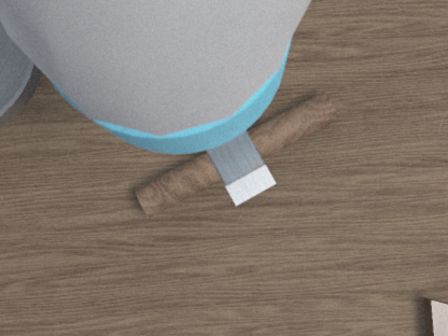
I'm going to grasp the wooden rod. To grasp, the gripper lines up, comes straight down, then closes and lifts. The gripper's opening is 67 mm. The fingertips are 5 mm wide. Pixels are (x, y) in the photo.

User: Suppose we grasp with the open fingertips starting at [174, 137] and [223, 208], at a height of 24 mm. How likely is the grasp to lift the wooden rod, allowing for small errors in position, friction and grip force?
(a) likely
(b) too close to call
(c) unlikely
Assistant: c
